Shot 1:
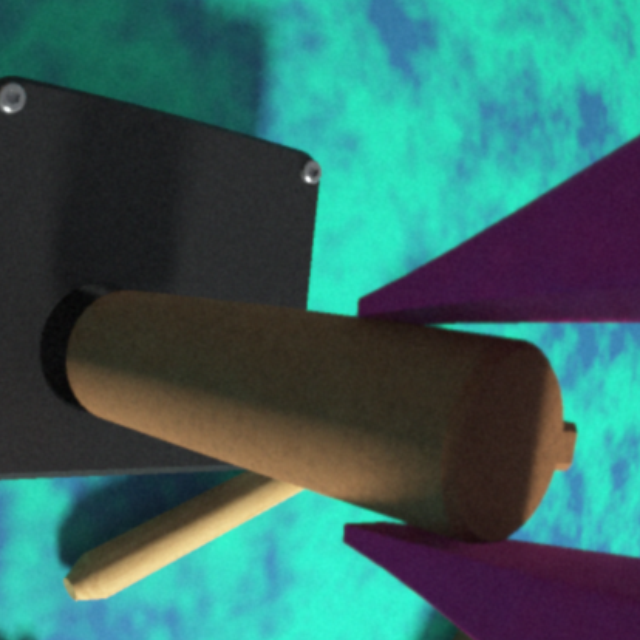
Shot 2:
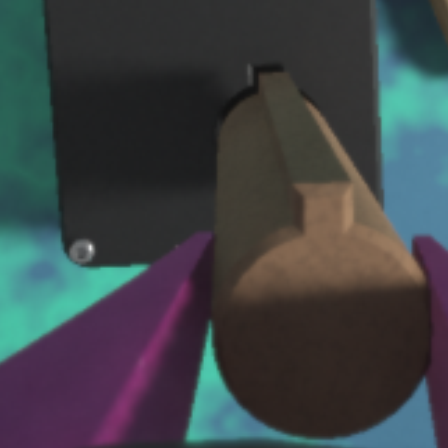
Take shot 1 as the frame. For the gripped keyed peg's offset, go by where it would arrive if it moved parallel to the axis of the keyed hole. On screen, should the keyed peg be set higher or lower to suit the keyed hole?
higher
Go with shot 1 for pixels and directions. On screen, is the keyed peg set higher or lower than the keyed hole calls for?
lower
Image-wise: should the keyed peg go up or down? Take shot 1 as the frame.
Up
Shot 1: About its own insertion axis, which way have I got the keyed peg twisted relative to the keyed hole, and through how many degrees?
Clockwise, through 1.9 degrees.
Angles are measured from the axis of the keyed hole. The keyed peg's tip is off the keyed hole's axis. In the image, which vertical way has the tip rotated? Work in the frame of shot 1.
Up
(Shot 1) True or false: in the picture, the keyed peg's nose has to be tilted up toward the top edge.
False
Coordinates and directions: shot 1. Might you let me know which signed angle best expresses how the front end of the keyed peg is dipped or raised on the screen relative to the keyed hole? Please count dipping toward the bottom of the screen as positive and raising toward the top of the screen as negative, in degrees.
-3.5°
